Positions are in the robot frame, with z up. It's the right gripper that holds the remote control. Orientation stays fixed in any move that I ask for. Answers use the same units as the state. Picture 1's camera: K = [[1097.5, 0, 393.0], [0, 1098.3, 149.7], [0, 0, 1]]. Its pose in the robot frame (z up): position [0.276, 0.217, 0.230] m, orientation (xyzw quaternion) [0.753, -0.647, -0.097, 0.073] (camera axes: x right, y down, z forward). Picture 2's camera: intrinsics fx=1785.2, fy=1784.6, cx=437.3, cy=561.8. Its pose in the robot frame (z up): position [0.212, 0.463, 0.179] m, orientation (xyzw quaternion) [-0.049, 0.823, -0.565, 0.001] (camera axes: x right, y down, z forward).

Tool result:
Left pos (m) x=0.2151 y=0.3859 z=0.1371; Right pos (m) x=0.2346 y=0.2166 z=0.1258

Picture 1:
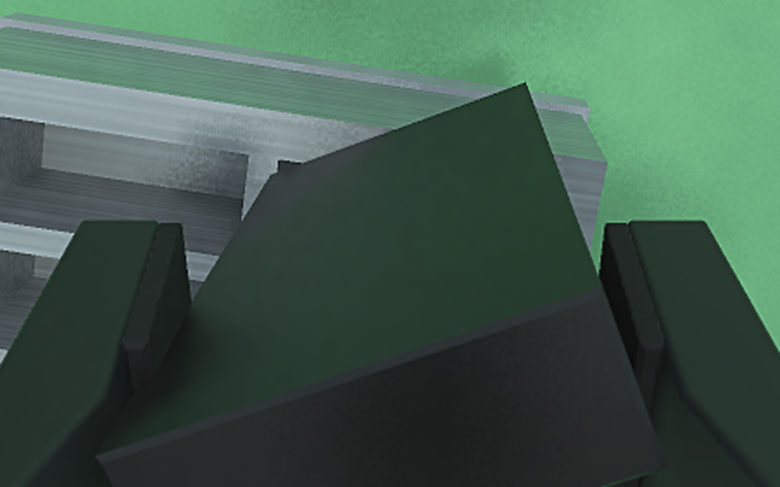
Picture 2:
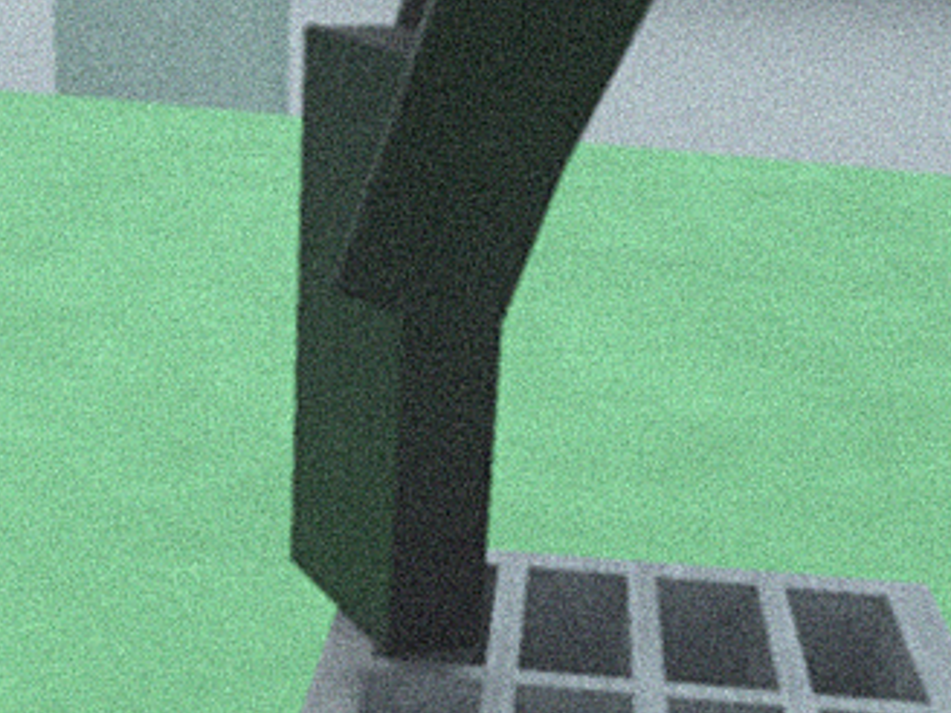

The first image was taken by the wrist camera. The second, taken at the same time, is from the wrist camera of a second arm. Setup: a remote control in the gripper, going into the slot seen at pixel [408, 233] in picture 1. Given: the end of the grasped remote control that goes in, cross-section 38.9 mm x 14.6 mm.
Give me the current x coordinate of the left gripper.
0.2151 m
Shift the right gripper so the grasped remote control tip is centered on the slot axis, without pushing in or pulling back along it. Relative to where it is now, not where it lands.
x=-0.0089 y=-0.0004 z=0.0000
